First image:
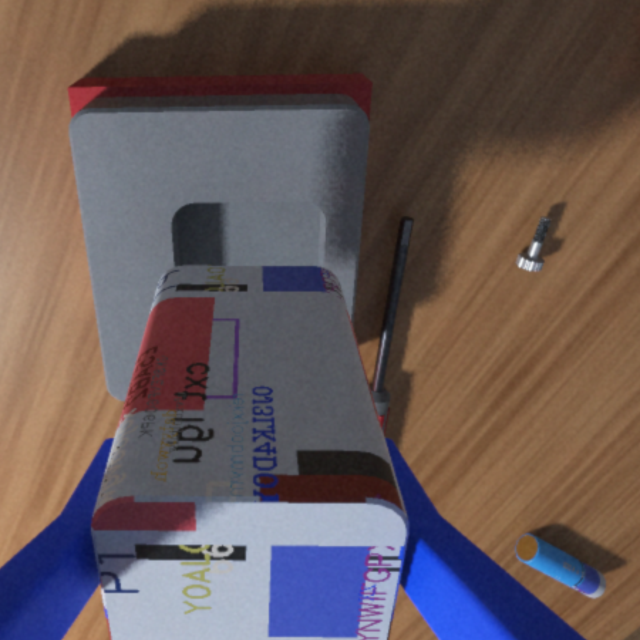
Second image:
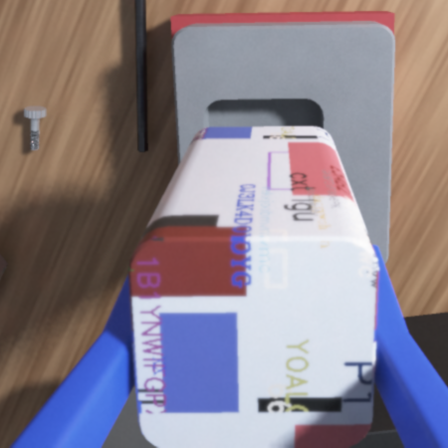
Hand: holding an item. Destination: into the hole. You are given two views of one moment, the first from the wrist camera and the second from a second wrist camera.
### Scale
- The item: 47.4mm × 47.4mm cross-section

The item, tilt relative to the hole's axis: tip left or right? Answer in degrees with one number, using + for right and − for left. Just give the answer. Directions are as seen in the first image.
+1
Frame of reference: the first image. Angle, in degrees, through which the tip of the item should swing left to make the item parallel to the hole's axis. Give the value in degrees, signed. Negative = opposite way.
+1
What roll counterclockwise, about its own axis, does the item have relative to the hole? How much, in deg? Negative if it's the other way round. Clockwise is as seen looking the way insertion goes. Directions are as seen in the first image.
-1
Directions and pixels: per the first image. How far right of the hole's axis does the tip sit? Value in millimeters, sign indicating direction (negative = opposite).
-1
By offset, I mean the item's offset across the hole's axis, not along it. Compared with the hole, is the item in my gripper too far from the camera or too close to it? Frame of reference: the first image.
It's too far from the camera.
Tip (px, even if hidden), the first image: (248, 342)
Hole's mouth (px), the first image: (249, 272)
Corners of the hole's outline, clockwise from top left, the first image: (169, 203), (327, 200), (320, 334), (179, 336)
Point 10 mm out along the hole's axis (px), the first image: (249, 286)
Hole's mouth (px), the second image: (264, 156)
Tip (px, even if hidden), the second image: (262, 193)
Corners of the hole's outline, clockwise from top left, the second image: (202, 99), (323, 98), (323, 211), (207, 212)
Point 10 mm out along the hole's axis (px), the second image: (263, 165)
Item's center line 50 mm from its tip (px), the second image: (258, 275)
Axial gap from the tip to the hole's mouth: 41 mm
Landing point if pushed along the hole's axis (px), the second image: (265, 154)
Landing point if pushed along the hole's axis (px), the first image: (247, 275)
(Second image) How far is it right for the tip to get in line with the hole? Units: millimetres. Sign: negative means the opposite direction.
0
